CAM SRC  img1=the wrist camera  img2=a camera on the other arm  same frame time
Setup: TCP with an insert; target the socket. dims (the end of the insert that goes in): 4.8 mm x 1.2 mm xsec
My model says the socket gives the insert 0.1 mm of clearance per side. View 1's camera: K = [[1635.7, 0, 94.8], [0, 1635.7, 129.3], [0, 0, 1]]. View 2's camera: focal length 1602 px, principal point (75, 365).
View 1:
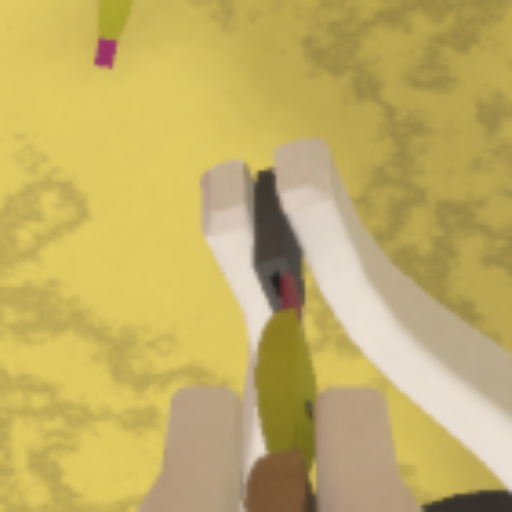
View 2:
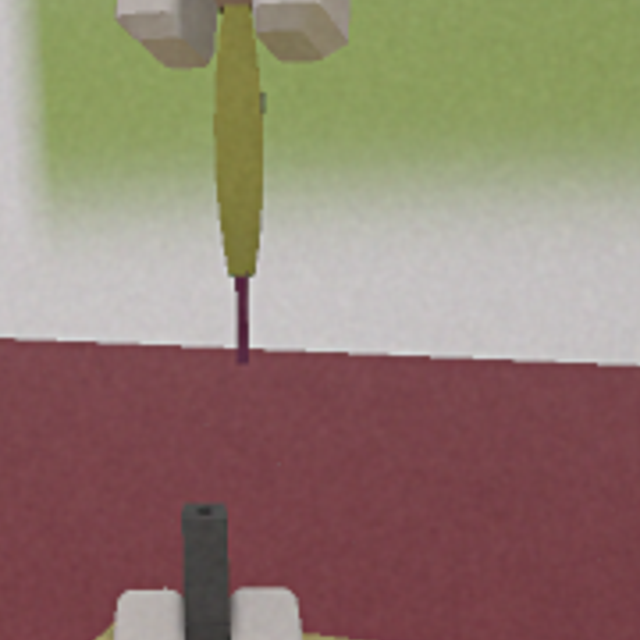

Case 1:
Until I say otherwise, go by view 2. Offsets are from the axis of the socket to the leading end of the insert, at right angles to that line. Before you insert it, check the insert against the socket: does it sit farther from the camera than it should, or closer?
Farther
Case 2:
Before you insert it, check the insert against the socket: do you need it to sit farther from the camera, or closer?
Closer
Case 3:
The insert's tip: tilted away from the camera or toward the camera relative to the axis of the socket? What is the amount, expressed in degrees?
4° toward
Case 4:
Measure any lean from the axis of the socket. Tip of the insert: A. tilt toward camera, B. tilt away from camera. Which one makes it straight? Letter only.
B
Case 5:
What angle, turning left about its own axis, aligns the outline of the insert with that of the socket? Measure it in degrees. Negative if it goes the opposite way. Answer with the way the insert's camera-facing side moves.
-3
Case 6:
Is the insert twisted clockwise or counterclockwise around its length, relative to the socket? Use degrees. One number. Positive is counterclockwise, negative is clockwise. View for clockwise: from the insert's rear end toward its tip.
-3
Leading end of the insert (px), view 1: (290, 286)
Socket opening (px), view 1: (278, 286)
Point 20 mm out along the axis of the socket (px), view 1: (278, 382)
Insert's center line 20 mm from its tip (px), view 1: (287, 380)
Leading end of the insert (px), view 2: (243, 364)
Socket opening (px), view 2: (204, 510)
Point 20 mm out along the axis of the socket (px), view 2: (199, 305)
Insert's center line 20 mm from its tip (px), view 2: (239, 166)
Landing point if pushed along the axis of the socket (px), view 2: (246, 495)
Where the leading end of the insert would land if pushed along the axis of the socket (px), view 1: (290, 226)
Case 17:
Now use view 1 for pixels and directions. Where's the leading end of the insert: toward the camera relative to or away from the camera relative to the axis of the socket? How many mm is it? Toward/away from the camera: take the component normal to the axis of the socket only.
8.9 mm toward
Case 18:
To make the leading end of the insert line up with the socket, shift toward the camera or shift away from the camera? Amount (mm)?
8.9 mm away
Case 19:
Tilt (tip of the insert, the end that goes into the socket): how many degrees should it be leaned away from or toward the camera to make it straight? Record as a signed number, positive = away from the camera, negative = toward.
-4°
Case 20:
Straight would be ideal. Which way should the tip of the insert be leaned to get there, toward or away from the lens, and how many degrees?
Toward the lens, 4°
